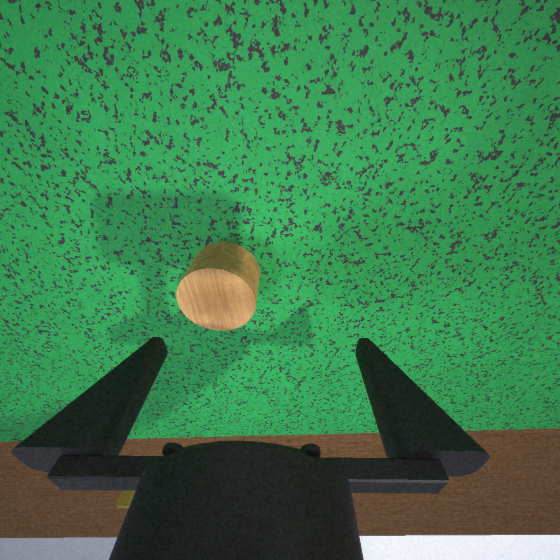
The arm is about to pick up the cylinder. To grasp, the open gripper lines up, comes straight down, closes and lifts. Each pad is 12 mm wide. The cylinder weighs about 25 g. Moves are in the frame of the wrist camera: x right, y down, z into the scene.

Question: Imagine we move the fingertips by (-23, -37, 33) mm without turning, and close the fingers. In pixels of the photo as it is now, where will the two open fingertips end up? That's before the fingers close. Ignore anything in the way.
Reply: (152, 268) and (301, 269)

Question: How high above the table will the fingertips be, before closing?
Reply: 8 mm

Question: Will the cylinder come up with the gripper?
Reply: Yes
